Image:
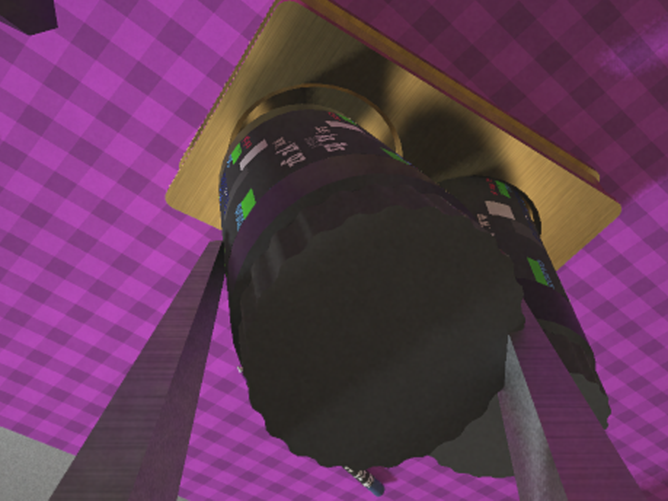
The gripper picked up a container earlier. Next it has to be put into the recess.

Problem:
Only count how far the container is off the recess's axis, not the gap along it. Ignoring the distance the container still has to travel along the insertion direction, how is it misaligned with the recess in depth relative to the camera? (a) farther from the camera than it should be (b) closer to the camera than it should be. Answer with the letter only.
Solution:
a

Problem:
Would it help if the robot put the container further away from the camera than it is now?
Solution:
No

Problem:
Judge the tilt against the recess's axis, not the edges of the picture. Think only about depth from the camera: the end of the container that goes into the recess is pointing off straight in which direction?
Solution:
Away from the camera

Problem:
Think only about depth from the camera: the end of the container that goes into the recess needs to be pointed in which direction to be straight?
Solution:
Toward the camera

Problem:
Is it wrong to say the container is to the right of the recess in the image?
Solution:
Yes

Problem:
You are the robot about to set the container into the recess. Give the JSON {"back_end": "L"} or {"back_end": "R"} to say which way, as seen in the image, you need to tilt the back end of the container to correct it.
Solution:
{"back_end": "L"}

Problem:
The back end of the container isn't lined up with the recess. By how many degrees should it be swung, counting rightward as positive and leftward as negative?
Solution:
-12°
